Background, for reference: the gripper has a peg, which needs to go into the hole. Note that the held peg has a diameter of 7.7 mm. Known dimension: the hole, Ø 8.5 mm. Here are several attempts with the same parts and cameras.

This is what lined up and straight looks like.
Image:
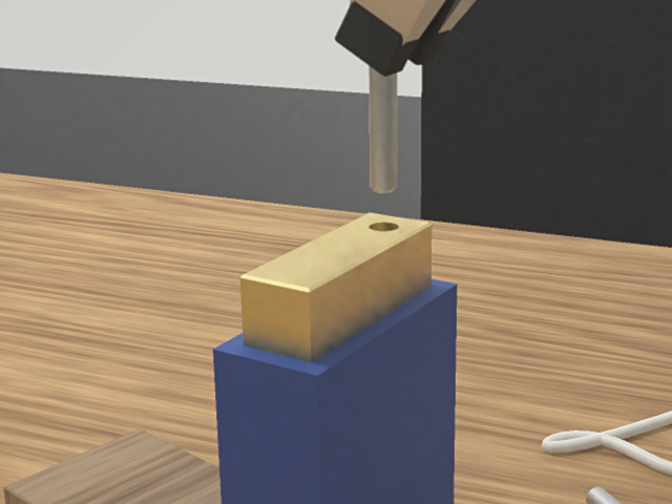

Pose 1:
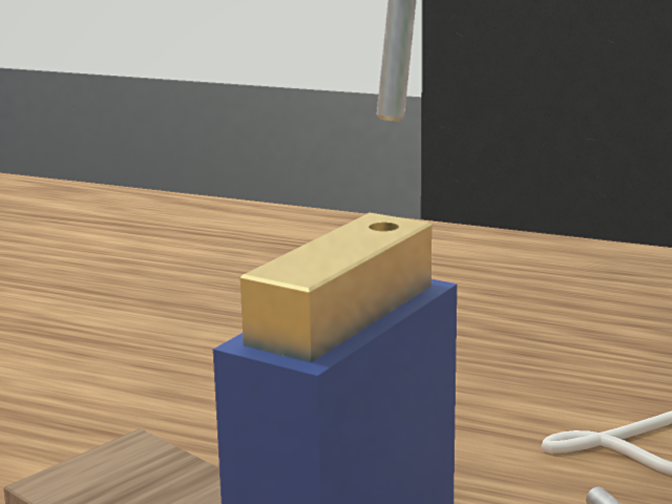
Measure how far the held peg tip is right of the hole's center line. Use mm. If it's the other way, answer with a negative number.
1.8

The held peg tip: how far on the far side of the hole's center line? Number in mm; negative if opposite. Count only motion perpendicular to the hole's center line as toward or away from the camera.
3.6
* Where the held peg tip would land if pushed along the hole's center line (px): (390, 222)

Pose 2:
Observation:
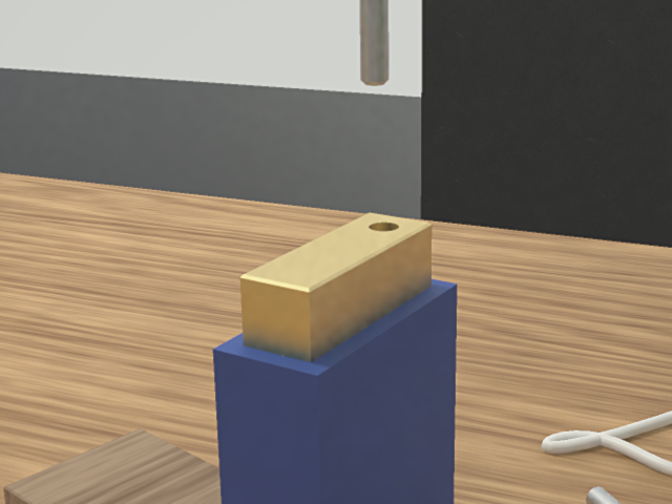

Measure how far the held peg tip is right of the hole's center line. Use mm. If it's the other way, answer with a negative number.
-2.3

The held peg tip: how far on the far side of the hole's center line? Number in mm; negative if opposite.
1.0
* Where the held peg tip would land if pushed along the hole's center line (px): (375, 225)

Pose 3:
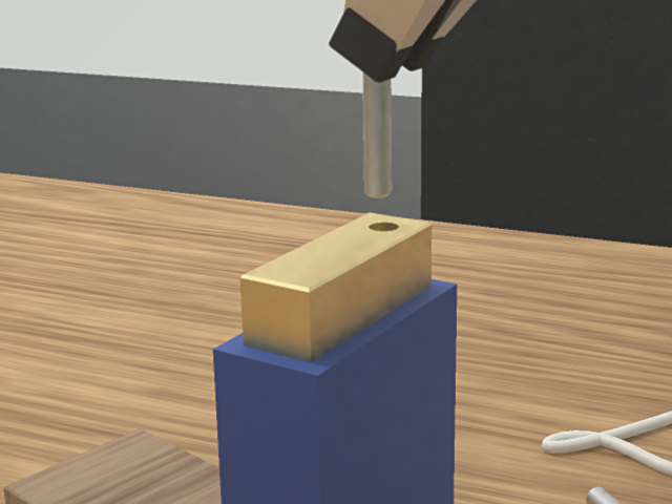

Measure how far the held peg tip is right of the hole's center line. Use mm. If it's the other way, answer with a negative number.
-1.6

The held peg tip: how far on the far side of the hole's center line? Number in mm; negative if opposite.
0.9
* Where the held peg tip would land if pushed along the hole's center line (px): (378, 225)
